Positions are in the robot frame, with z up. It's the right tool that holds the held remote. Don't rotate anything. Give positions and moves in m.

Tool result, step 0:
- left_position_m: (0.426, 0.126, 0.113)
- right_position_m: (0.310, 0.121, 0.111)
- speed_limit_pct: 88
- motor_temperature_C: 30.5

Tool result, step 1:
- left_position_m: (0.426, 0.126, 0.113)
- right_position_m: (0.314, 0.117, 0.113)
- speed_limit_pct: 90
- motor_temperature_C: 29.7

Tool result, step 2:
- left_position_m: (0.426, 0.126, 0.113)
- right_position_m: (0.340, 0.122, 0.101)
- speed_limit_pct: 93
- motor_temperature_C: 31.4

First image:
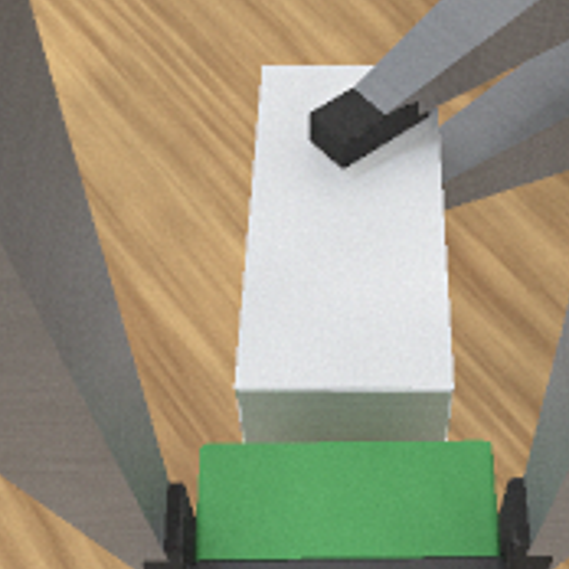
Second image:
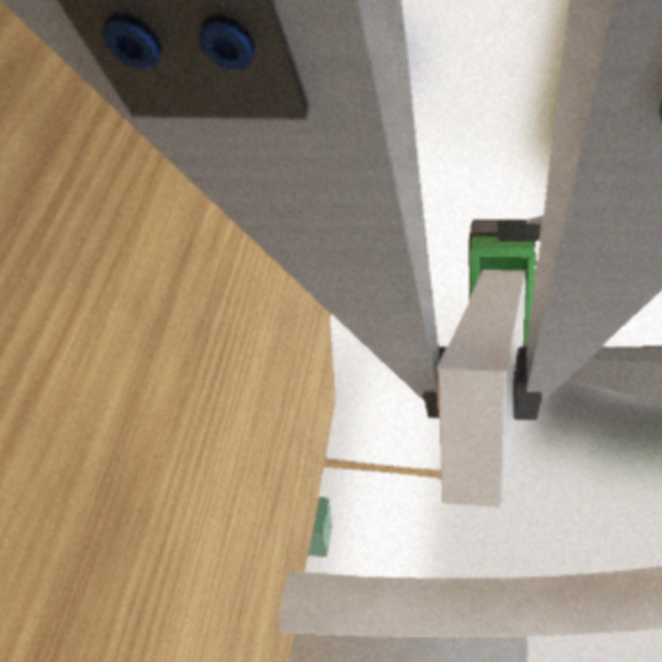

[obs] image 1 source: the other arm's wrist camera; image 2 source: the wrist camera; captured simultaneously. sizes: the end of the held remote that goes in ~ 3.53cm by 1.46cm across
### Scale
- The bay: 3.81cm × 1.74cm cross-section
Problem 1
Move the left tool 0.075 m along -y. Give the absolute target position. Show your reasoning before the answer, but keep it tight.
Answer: Now at (0.426, 0.126, 0.113)
Move by (0.000, -0.075, 0.000)
x: 0.426 + 0.000 = 0.426
y: 0.126 - 0.075 = 0.051
z: 0.113 + 0.000 = 0.113
So: (0.426, 0.051, 0.113)
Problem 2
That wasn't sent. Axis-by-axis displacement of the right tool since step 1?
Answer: (0.026, 0.005, -0.012)
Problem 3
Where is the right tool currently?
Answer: (0.340, 0.122, 0.101)
